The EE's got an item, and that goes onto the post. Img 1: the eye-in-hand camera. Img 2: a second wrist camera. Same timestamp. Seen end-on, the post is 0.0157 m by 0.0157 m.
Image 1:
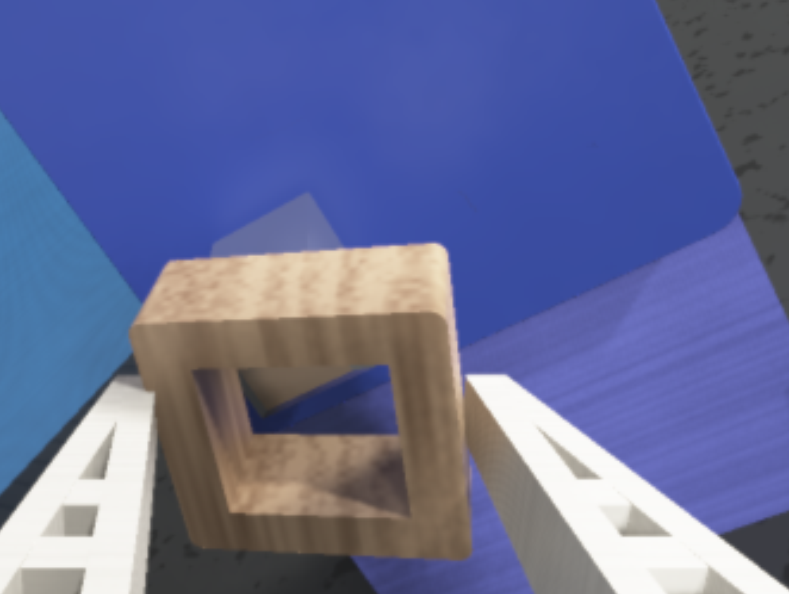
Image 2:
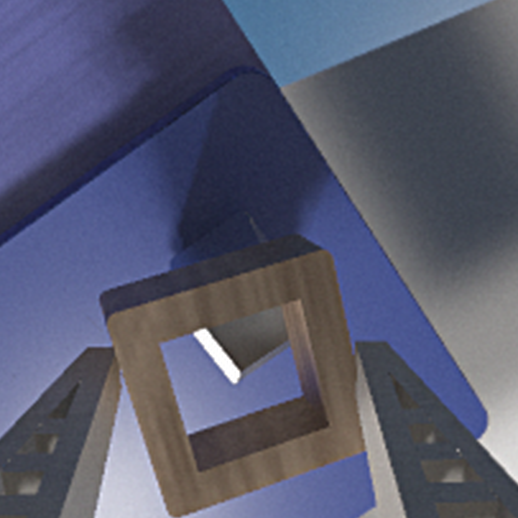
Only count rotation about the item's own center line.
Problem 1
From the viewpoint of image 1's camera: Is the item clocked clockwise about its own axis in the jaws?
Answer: No
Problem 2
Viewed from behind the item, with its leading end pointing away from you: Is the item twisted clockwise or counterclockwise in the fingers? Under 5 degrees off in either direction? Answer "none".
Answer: Counterclockwise
